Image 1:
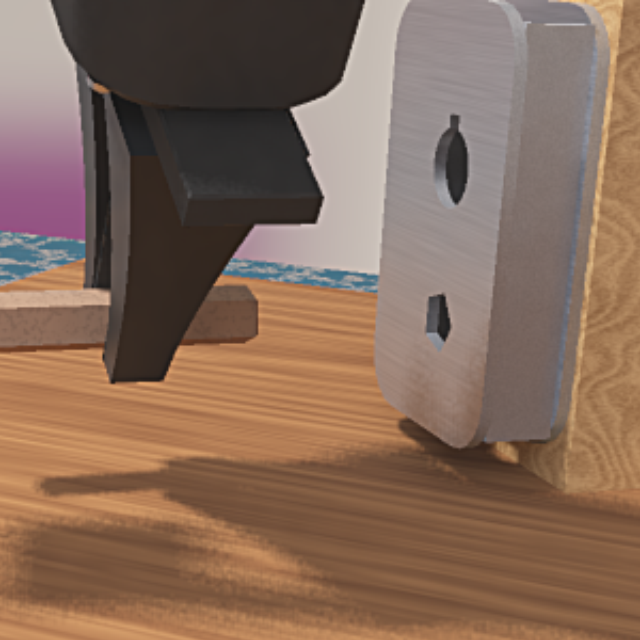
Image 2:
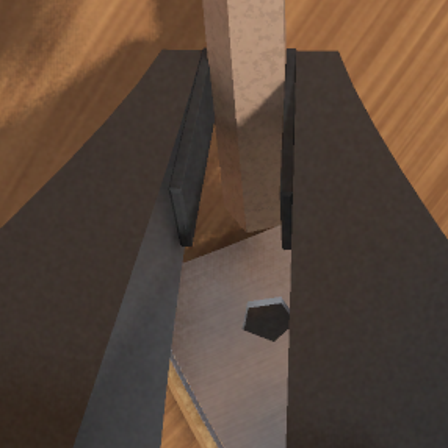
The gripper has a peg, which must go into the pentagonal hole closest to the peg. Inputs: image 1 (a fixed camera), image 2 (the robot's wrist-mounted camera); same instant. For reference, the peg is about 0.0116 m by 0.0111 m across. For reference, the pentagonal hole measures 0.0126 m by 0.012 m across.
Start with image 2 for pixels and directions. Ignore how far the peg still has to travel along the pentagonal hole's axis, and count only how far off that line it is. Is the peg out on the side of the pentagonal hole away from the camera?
No

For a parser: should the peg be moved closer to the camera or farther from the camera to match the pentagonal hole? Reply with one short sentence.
It should be moved farther from the camera.

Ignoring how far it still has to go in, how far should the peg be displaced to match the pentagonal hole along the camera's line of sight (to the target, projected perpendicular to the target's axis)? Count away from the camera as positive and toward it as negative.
+3.3 mm
